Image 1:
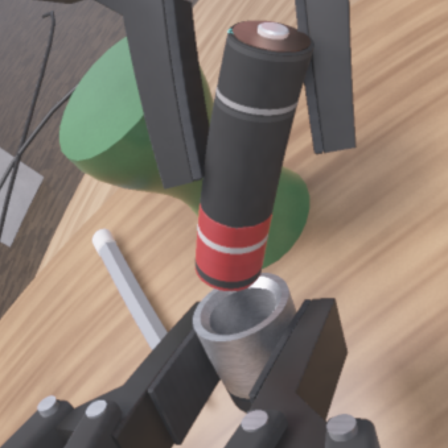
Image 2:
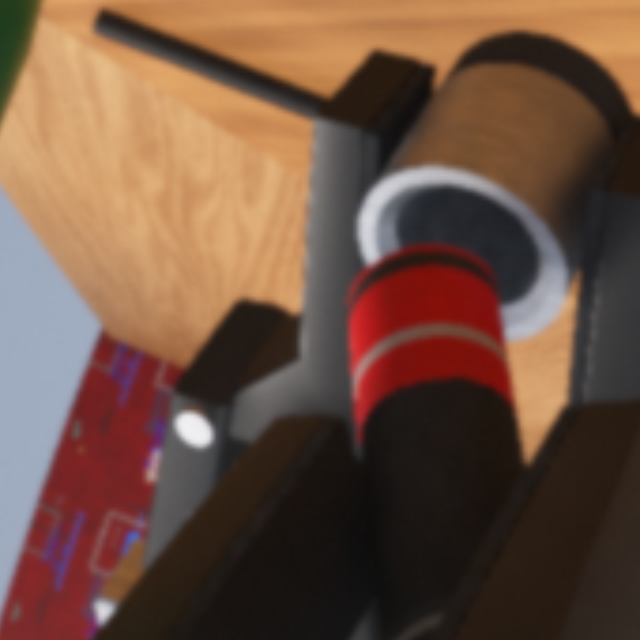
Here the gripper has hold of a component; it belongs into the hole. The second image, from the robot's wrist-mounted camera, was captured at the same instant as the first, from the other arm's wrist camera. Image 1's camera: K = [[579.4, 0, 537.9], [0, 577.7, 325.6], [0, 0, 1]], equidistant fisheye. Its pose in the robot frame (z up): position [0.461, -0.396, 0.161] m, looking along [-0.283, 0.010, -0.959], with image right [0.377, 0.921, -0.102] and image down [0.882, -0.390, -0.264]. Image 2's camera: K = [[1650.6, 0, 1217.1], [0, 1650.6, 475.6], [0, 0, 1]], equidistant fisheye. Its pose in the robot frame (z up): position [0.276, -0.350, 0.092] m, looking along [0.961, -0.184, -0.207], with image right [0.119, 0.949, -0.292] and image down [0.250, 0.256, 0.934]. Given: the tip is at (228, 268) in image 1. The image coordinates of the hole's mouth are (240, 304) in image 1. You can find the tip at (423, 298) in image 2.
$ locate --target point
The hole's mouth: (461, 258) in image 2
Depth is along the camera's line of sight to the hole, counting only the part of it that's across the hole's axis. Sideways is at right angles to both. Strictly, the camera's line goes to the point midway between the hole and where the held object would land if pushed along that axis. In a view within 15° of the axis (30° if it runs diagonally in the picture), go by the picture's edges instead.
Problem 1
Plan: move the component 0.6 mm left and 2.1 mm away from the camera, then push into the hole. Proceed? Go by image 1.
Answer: No. That move goes the wrong way. Swing the component's rear end 21 deg left and 16 deg away from the camera, pivoting on its tip. Move the component 0.6 mm left and 2.1 mm toward the camera. Then push it straight in.

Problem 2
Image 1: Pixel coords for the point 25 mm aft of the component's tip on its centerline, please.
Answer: (243, 165)

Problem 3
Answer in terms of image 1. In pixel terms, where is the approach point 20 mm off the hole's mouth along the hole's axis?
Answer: (208, 224)

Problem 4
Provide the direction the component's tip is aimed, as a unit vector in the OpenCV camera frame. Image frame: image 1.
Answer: [-0.43, 0.66, 0.61]

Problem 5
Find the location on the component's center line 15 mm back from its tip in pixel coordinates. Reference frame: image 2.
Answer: (437, 422)

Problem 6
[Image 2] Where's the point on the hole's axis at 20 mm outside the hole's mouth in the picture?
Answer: (384, 408)

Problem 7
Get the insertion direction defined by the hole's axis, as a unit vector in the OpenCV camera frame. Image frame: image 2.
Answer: [0.04, -0.74, 0.67]

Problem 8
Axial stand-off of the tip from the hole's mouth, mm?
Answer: 8.1 mm

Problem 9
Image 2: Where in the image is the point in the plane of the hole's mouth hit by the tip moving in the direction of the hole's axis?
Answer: (454, 241)

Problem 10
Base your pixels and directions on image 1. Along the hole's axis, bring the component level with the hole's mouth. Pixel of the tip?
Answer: (240, 298)

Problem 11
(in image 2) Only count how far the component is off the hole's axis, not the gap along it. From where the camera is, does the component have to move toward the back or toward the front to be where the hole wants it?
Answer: back

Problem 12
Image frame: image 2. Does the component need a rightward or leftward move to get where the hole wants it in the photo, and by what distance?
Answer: Rightward, 1.5 mm

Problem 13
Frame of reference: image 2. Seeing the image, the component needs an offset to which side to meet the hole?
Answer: The right
